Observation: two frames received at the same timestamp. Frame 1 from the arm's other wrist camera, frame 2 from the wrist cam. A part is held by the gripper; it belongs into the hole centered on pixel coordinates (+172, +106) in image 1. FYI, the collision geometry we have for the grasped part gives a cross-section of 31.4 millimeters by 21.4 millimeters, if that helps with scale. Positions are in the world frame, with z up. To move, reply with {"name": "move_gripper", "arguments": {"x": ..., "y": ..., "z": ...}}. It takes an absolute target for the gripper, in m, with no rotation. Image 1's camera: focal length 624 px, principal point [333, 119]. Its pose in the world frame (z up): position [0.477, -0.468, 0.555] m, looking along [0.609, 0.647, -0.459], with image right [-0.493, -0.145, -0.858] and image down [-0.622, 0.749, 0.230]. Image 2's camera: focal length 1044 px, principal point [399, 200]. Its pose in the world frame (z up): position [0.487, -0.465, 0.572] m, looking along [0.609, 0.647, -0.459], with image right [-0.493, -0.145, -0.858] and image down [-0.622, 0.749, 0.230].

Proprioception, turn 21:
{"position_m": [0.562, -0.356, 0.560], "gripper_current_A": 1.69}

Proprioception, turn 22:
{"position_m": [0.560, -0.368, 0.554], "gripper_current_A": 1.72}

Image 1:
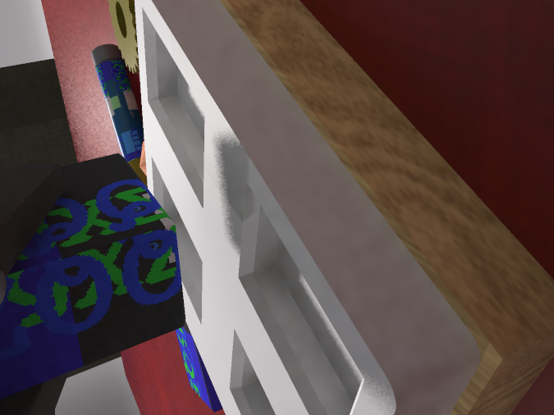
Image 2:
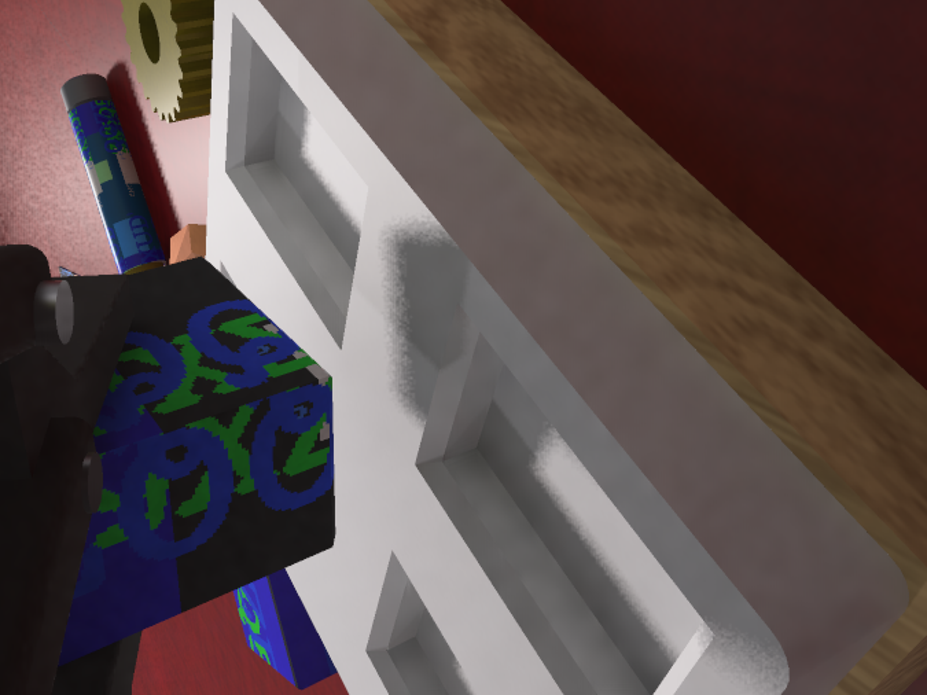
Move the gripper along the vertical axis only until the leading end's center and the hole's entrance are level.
{"name": "move_gripper", "arguments": {"x": 0.560, "y": -0.368, "z": 0.542}}
